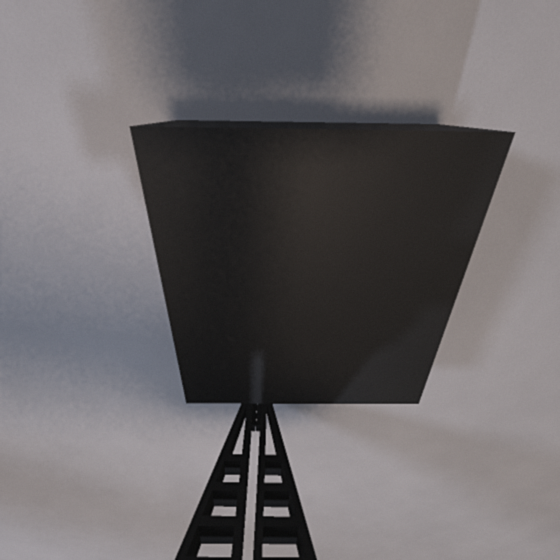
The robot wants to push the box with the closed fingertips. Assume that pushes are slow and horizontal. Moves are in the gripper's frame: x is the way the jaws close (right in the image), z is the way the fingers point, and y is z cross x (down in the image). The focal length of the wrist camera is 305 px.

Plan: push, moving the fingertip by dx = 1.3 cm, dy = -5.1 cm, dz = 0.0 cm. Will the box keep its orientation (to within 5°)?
Yes.
